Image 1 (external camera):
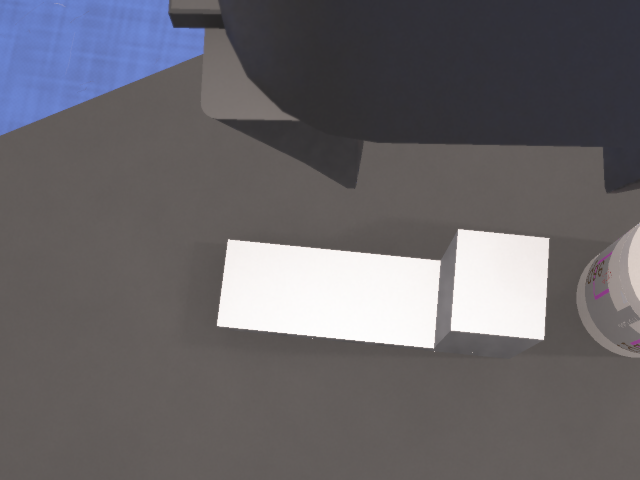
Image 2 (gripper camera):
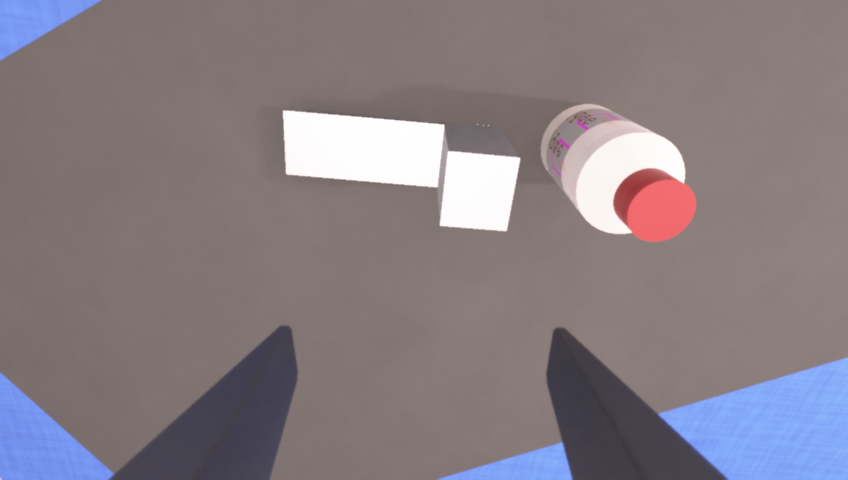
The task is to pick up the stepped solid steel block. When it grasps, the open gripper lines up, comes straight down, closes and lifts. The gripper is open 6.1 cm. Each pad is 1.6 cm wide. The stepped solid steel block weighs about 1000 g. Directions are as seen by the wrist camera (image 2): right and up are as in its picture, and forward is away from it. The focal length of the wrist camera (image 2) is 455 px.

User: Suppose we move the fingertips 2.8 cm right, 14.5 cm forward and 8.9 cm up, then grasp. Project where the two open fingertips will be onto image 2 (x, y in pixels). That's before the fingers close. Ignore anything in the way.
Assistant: [419, 127] and [528, 128]

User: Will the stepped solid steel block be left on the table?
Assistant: No.
